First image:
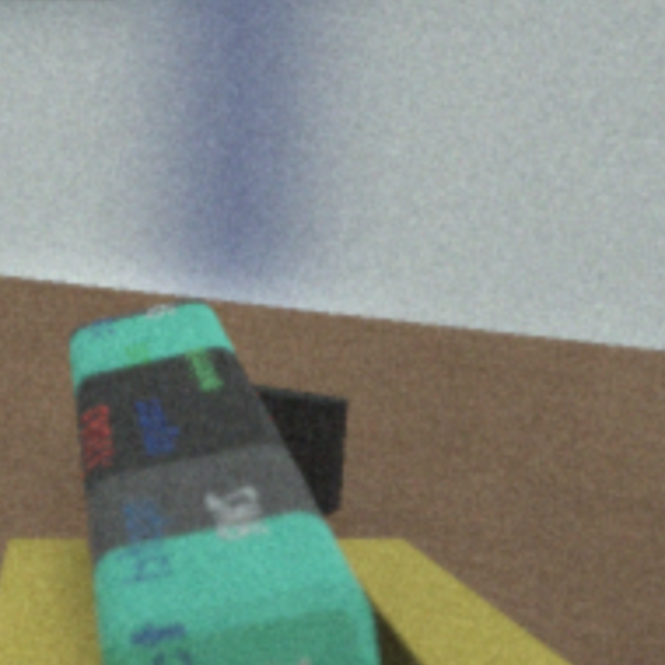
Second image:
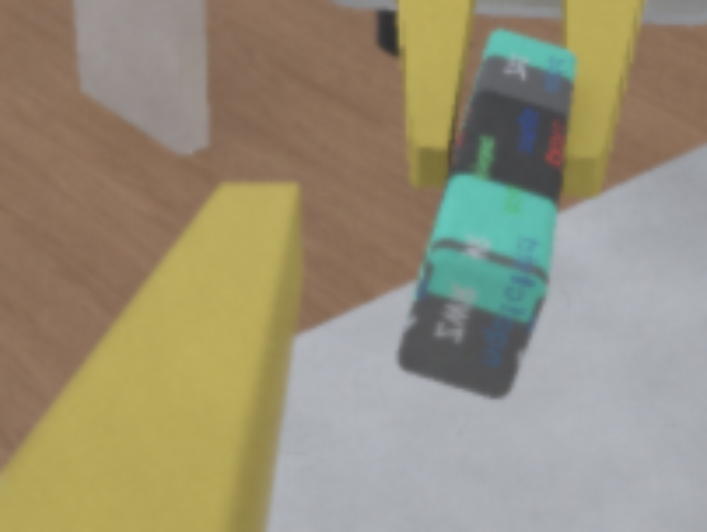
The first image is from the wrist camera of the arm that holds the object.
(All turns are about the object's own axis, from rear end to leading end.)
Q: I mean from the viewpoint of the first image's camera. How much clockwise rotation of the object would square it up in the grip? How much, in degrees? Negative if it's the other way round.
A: 14
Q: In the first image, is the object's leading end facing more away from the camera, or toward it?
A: away
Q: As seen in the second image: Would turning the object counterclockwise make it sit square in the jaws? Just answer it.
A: yes
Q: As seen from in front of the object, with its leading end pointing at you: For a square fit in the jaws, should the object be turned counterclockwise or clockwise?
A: counterclockwise
